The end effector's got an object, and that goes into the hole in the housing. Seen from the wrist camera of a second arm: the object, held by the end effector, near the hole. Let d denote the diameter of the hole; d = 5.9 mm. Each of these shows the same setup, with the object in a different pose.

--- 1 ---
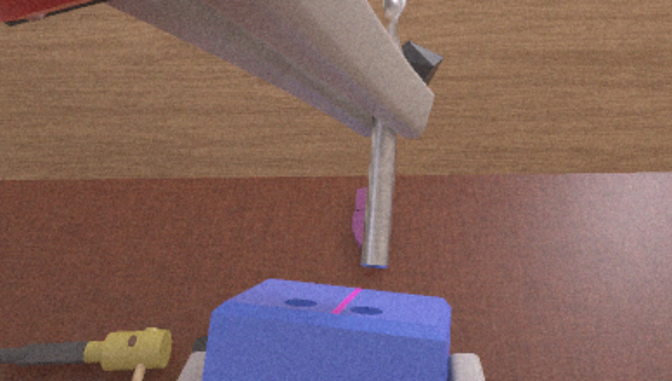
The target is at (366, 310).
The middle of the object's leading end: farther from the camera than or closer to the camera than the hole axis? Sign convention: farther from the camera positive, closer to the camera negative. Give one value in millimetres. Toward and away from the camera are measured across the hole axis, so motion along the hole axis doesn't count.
1

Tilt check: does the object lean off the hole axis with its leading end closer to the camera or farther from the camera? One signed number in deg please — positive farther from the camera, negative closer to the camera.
-4

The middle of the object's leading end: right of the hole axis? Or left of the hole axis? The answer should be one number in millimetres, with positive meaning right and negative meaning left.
1
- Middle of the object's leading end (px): (374, 267)

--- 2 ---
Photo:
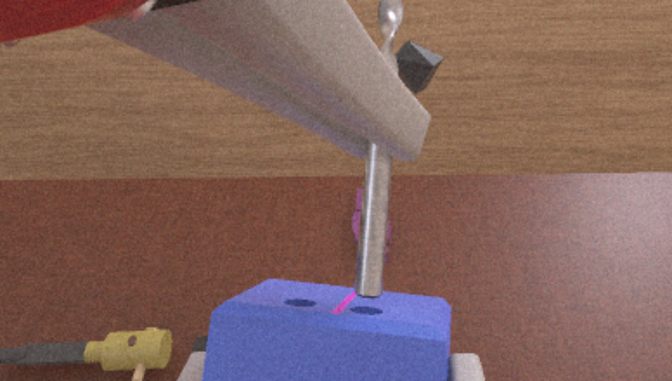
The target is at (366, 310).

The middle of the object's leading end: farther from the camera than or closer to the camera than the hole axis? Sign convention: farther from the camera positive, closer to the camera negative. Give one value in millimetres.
0

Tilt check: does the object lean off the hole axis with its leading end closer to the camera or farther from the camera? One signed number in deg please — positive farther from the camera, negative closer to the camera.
0

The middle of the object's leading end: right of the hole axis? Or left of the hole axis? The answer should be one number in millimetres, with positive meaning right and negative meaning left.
0
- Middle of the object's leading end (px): (368, 295)

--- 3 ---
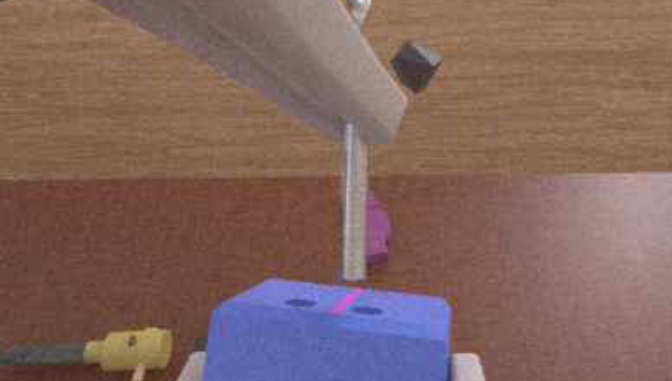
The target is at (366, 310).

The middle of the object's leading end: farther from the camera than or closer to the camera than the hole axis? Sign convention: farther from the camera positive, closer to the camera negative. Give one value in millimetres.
-3

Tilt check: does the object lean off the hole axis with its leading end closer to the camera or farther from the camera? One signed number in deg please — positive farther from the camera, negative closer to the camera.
-3

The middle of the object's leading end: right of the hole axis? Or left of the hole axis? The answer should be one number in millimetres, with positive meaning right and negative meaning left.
-3
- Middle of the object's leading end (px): (352, 280)

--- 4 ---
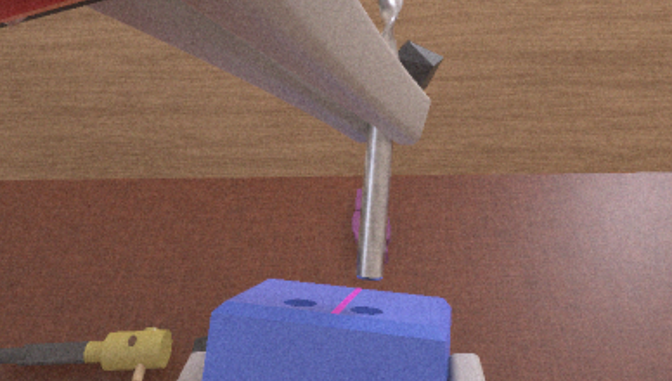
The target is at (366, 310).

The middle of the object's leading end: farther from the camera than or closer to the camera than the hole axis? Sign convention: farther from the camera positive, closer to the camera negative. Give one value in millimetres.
0

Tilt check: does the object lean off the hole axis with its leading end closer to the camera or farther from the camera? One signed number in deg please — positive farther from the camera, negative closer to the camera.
0

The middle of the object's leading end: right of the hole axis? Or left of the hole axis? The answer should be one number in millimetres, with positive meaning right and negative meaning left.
0
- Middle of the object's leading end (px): (369, 278)

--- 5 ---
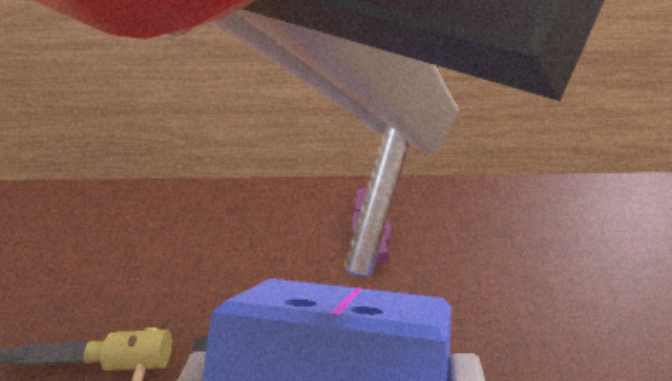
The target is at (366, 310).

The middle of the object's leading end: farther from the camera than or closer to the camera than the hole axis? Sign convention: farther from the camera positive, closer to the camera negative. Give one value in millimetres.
-2

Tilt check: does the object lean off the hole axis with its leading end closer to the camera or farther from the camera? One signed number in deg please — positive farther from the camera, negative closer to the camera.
11

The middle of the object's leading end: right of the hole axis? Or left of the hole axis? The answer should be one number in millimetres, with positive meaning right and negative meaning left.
-2
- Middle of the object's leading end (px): (357, 271)

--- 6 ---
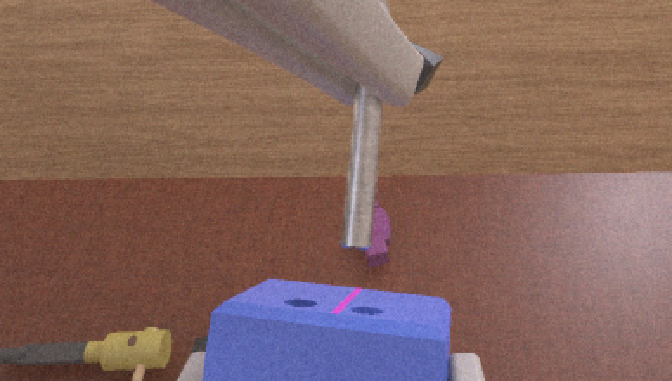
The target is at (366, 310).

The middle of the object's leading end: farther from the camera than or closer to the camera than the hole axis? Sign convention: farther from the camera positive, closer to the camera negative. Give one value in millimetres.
-11

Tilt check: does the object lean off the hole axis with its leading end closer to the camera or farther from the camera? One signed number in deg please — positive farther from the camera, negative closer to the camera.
-2

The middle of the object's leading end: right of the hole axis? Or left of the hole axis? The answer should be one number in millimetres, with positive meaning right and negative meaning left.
-3
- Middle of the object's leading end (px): (355, 248)

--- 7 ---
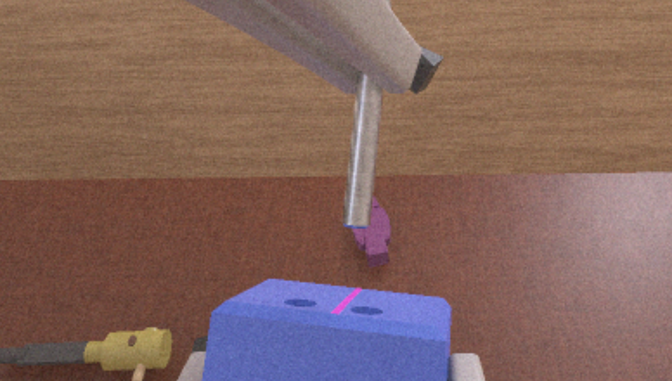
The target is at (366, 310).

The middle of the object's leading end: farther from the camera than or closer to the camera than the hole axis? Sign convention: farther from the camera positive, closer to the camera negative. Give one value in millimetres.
-3

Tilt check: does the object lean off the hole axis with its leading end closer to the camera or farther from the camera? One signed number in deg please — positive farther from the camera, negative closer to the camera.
3

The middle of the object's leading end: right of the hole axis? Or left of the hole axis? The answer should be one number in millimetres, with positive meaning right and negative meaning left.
-3
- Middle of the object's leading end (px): (355, 226)

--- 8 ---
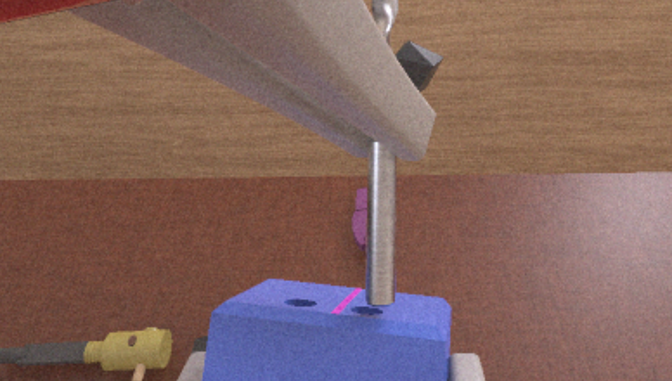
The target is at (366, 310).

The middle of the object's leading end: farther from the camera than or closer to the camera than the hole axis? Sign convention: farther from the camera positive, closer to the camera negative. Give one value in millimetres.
-4

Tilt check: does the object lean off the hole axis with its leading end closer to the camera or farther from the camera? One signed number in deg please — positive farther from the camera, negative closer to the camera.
5

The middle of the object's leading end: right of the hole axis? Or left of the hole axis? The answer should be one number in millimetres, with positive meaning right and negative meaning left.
2
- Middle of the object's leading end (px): (380, 303)
